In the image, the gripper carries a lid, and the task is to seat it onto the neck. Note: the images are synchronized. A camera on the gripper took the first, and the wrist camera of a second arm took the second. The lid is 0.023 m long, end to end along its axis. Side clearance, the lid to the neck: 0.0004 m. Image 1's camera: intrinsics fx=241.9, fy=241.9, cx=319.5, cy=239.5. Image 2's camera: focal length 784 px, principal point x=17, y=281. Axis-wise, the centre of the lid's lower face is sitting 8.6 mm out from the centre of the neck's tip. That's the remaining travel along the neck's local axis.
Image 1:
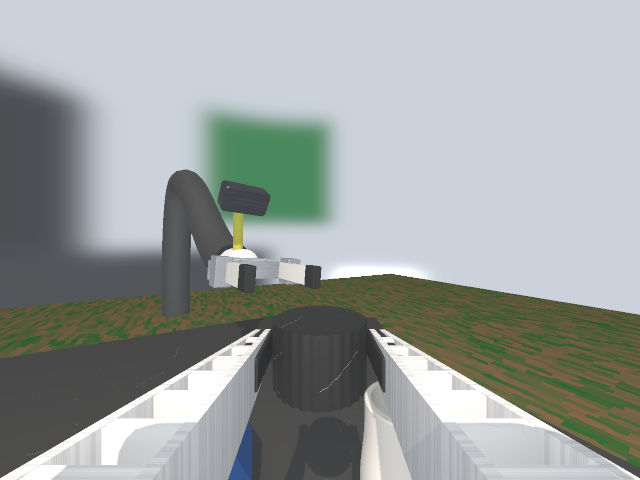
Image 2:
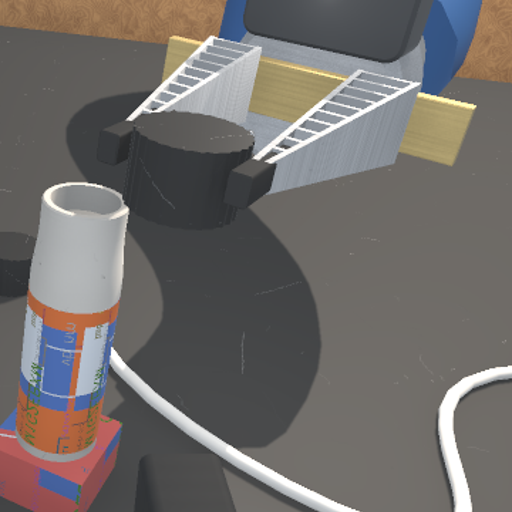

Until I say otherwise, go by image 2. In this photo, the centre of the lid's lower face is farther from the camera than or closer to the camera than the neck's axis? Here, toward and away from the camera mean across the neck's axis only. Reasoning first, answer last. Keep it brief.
Image 2: bottom at x=179, y=204, neck at x=85, y=199
Image 1: bottom at x=319, y=379, neck at x=402, y=399
Let g be the gap along the axis, d the offset away from image 2's camera, and s the offset to the right in image 2
s ≈ 28.8 mm
In image 2 it looks 2.0 mm out along the axis: 0.91 g + 0.41 d - 0.03 s = 2.0
In image 1 it looks 1.0 mm out along the axis: 0.85 g - 0.37 d - 0.38 s = 1.0
Solving: g = 8.7 mm, d = -12.3 mm
Answer: closer
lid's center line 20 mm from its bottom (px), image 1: x=319, y=326
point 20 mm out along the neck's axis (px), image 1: x=402, y=347
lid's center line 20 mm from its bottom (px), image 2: x=191, y=141
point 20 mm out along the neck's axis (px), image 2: x=93, y=141
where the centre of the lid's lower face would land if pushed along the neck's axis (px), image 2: x=174, y=229
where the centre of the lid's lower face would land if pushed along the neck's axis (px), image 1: x=319, y=402
